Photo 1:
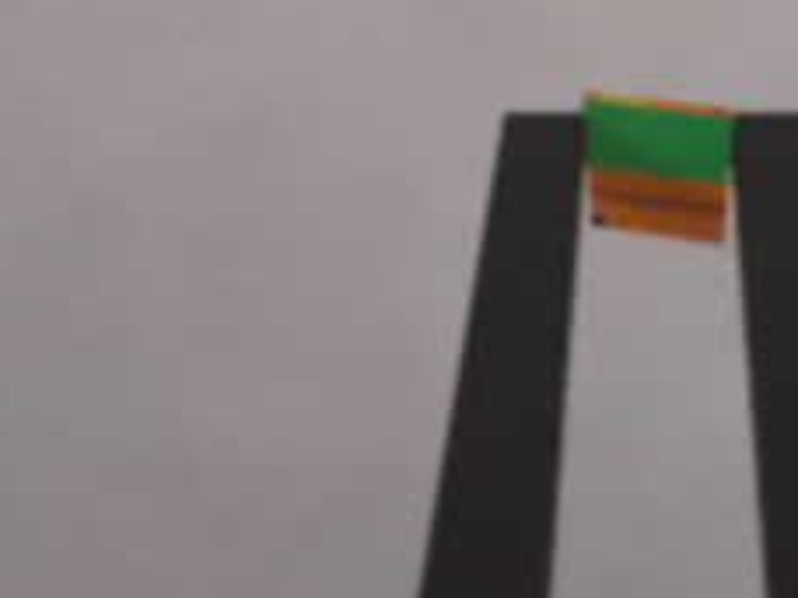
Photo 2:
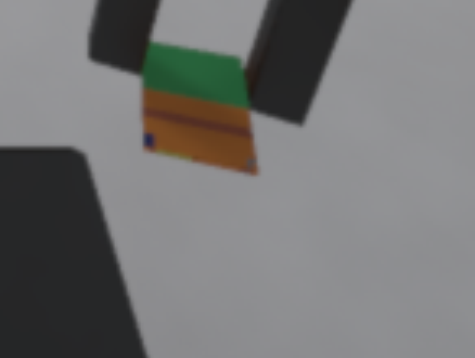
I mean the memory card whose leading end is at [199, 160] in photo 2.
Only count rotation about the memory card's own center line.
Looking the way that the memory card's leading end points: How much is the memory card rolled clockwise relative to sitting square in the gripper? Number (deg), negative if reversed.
10

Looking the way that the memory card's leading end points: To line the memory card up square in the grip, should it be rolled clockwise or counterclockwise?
counterclockwise
